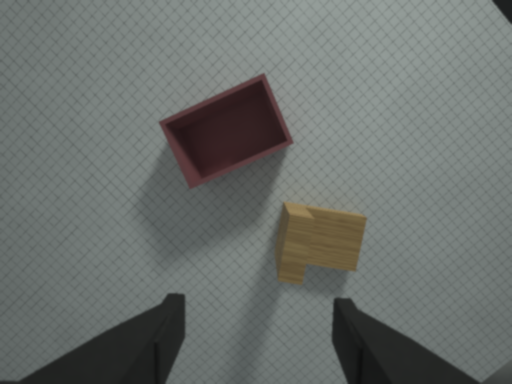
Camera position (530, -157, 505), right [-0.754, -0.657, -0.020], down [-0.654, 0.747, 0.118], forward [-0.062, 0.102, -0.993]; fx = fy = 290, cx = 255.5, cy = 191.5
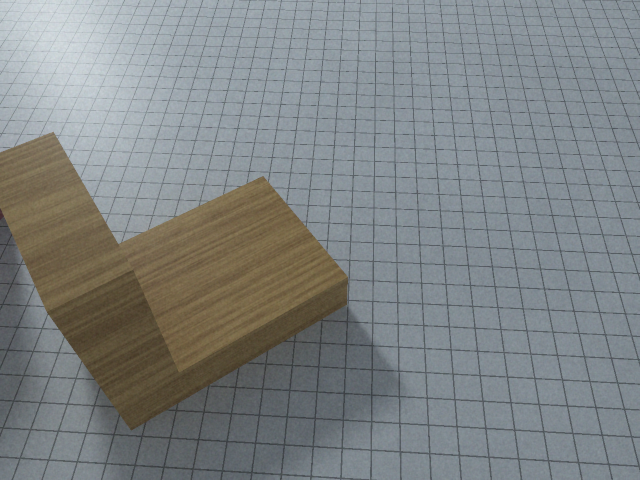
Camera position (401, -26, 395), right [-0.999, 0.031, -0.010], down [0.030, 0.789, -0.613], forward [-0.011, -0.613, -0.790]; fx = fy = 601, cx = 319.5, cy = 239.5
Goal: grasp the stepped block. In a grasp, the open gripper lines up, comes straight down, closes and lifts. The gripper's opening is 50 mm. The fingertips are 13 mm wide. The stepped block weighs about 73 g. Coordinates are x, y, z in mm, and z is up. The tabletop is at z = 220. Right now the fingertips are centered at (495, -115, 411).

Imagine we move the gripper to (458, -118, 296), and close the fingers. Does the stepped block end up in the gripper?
No

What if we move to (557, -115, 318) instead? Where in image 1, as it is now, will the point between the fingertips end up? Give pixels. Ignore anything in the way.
(188, 178)

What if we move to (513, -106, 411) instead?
(200, 302)

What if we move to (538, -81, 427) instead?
(69, 335)

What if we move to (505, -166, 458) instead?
(413, 213)
